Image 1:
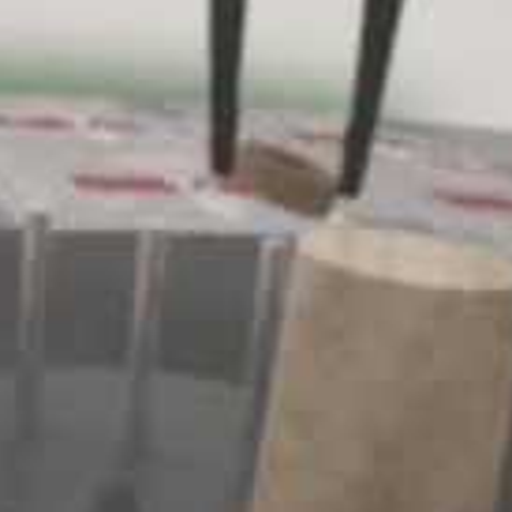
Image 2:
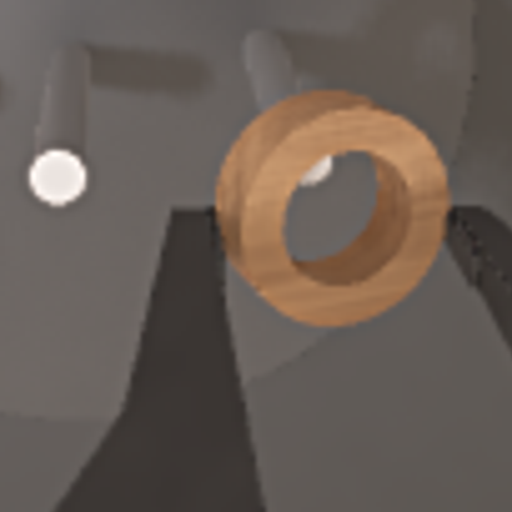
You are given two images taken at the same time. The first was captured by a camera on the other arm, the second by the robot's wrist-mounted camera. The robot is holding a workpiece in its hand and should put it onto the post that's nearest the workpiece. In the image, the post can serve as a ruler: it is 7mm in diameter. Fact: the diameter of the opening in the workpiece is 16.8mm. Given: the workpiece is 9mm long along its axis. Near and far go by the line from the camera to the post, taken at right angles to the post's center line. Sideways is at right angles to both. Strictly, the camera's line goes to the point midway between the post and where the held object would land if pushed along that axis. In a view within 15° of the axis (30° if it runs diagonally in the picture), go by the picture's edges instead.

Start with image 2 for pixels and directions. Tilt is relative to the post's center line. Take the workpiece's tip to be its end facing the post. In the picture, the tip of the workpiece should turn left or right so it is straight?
right
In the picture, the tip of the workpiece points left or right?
left
